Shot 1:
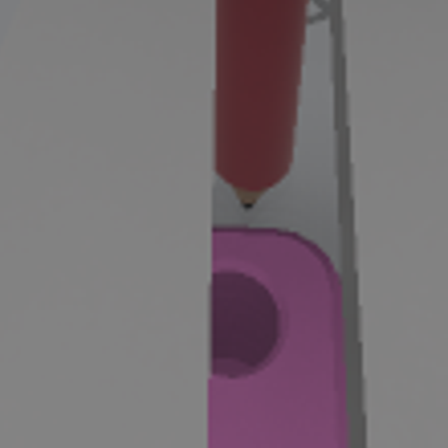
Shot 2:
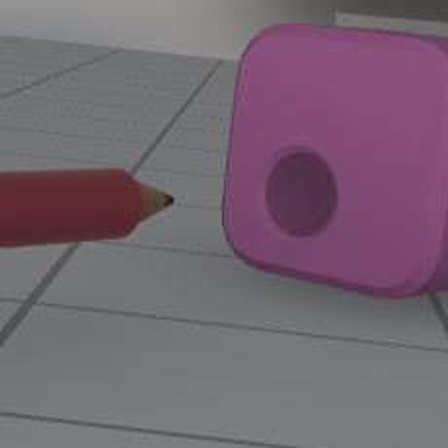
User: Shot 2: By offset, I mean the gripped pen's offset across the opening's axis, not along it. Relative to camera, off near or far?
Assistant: Far
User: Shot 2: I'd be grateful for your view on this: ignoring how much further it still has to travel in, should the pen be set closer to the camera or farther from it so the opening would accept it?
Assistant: closer
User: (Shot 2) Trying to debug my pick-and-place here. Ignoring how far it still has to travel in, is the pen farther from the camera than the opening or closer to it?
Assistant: Farther
